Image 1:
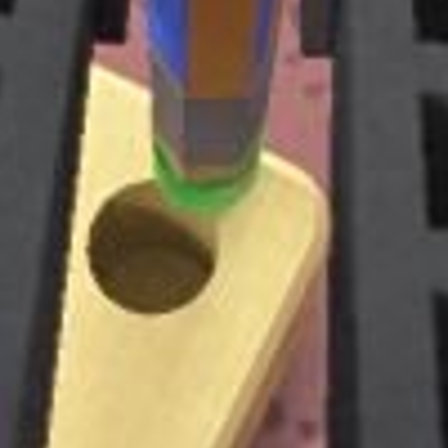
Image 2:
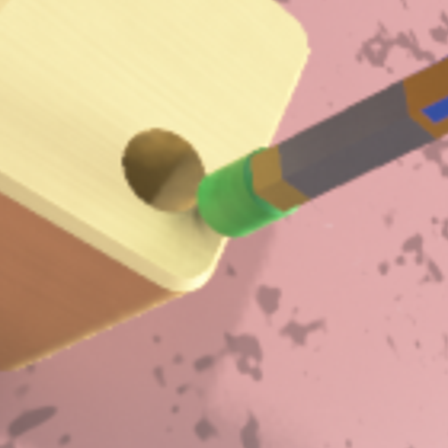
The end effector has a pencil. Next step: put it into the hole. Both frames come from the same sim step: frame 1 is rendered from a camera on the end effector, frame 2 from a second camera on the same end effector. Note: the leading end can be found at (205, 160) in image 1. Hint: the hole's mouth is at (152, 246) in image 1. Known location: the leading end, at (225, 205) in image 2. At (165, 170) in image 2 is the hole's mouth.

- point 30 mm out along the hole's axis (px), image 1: (147, 167)
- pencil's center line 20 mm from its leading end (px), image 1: (209, 108)
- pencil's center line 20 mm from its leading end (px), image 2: (319, 158)
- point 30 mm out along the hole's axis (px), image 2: (314, 92)
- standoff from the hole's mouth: 2 mm
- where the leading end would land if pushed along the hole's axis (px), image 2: (215, 210)
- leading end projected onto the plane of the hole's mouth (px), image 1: (205, 166)
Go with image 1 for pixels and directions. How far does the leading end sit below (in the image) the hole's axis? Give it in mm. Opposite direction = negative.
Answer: -8
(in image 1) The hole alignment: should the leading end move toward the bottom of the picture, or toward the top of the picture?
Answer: down
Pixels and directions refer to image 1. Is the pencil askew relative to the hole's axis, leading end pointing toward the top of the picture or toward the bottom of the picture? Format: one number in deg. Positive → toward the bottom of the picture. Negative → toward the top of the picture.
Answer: -1
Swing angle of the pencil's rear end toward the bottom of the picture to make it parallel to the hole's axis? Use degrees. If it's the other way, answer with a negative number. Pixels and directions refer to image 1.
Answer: -1
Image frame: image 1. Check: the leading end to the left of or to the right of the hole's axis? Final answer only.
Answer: right
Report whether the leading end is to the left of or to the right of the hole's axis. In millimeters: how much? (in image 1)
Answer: 5 mm right
